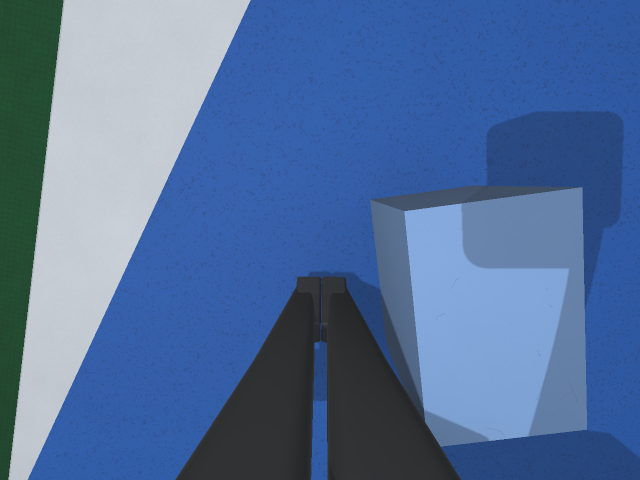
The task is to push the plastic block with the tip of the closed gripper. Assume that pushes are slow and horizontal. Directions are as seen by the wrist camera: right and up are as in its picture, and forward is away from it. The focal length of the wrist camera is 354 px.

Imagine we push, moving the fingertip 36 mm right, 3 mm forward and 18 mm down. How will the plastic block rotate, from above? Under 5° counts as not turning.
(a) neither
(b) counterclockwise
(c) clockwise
b

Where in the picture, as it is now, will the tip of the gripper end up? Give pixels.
(414, 331)
